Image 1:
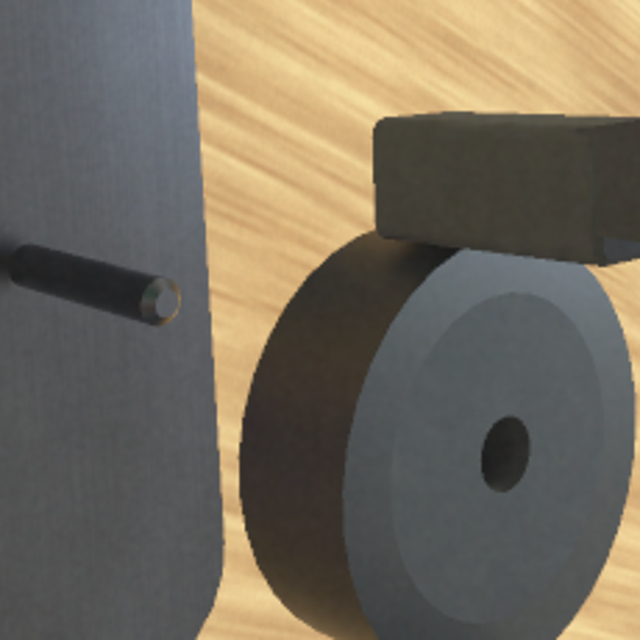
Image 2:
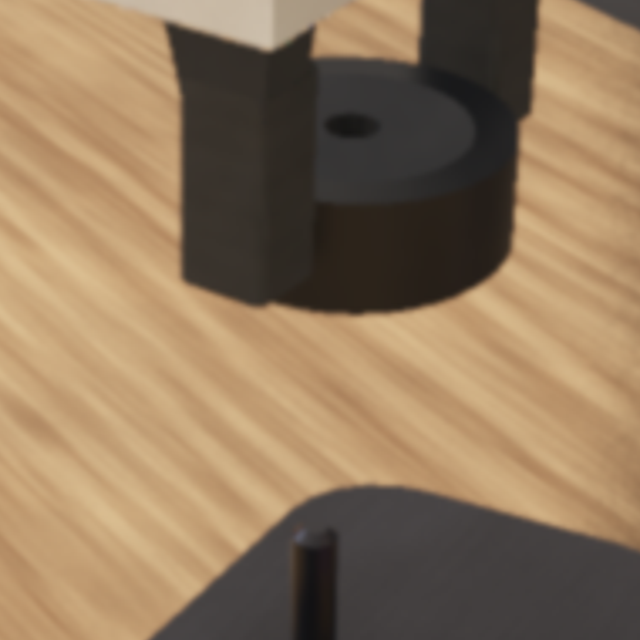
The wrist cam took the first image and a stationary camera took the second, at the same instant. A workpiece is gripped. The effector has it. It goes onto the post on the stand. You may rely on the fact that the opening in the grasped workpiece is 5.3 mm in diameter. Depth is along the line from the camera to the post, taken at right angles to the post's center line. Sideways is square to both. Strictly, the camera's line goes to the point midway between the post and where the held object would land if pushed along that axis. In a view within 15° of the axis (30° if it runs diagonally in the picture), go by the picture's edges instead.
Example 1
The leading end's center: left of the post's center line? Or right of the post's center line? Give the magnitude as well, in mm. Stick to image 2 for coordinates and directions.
Right, 3 mm
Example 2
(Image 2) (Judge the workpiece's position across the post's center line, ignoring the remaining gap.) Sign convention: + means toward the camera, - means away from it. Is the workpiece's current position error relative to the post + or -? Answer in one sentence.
The error is -.
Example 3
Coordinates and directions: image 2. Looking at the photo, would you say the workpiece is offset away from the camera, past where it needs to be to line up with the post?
Yes
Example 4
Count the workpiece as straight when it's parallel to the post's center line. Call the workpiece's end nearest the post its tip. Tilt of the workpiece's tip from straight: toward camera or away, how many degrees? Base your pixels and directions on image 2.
Away, 4°
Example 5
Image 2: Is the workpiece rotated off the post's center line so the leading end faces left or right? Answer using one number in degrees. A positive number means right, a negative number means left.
-1
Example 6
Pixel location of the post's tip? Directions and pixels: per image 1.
(167, 303)
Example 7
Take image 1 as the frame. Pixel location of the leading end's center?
(393, 423)
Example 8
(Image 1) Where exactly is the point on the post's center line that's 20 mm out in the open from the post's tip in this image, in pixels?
(315, 344)
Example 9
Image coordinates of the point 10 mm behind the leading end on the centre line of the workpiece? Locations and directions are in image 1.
(488, 449)
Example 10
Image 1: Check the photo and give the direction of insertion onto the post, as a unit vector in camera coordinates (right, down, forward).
[-0.74, -0.01, 0.68]
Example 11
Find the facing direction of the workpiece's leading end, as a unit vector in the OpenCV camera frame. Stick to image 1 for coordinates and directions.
[-0.70, 0.04, 0.71]
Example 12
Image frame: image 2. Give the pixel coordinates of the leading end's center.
(348, 237)
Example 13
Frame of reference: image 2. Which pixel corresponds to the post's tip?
(315, 526)
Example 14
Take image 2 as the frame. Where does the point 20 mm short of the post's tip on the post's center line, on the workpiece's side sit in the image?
(318, 341)
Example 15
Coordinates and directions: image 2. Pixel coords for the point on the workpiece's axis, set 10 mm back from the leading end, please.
(351, 142)
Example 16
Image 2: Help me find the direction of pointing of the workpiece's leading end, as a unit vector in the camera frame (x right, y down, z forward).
[-0.02, 0.88, 0.47]
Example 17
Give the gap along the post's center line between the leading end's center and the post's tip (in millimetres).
29 mm
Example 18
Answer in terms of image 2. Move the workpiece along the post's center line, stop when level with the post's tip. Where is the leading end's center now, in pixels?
(342, 509)
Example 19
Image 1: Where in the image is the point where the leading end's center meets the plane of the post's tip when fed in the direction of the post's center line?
(162, 351)
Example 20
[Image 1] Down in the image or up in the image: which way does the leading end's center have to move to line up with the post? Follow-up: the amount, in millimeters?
Up, 4 mm
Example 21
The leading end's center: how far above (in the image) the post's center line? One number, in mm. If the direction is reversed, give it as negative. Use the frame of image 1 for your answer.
-4
